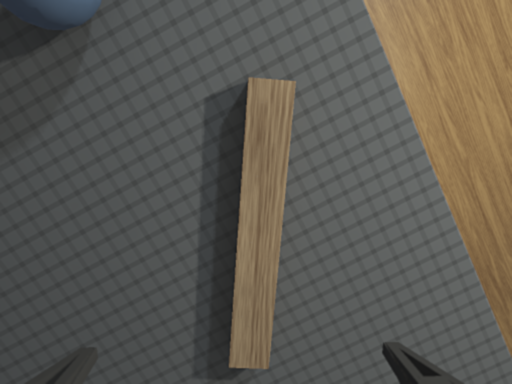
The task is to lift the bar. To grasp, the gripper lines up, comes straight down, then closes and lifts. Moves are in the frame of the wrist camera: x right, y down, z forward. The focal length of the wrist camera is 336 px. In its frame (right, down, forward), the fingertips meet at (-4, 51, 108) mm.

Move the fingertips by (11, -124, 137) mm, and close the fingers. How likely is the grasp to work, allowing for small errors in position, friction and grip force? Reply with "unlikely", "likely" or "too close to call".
likely
